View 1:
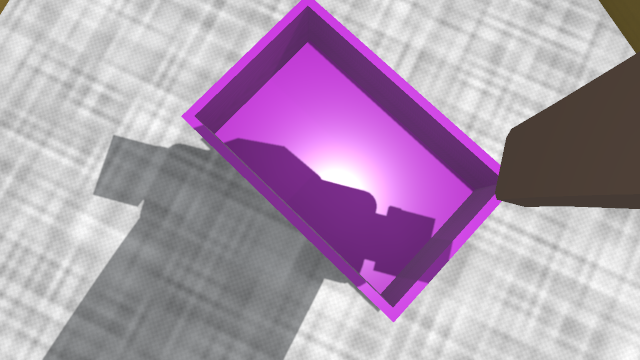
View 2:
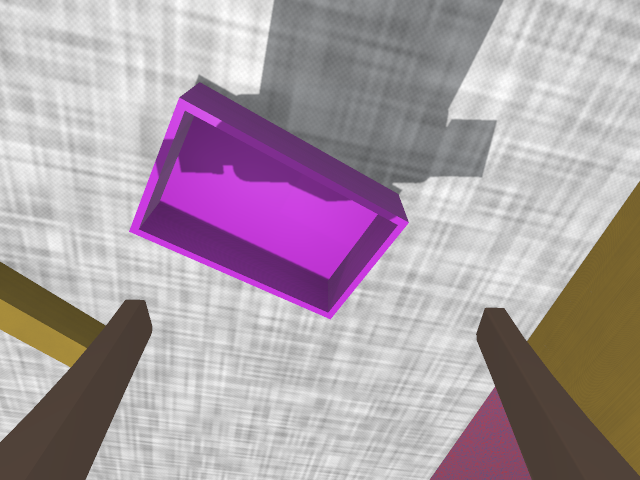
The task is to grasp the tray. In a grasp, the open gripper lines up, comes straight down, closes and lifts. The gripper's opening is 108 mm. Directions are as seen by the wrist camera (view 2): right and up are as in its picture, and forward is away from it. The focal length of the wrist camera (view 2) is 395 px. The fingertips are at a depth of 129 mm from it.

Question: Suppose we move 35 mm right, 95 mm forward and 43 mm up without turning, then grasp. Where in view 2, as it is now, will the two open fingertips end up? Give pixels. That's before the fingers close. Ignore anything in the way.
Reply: (283, 206) and (473, 210)

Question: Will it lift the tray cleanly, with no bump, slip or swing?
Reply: Yes.
